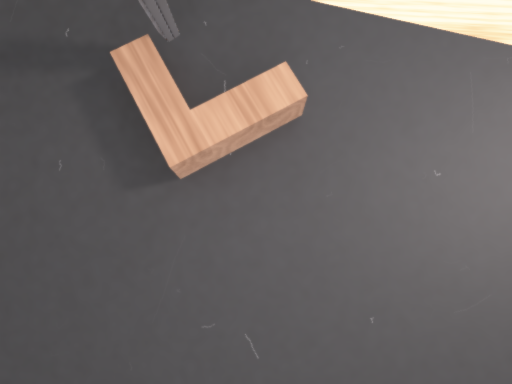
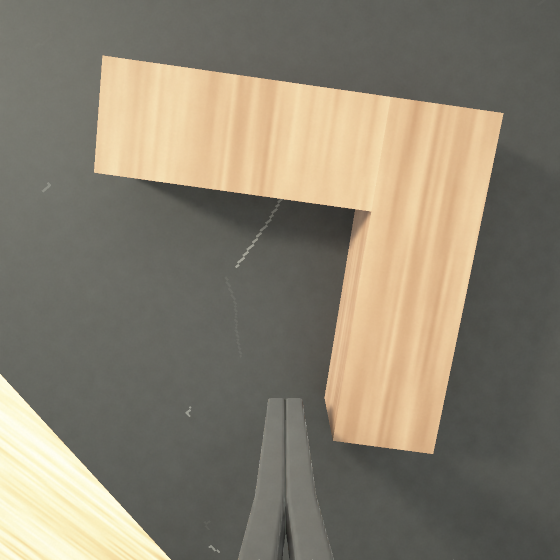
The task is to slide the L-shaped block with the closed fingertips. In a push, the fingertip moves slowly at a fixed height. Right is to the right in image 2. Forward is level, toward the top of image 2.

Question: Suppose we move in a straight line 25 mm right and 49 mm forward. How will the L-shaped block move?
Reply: It slides, and turns counterclockwise by about 15° (seen from above).

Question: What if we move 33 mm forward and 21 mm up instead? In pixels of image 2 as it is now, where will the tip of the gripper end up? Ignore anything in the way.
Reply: (285, 316)
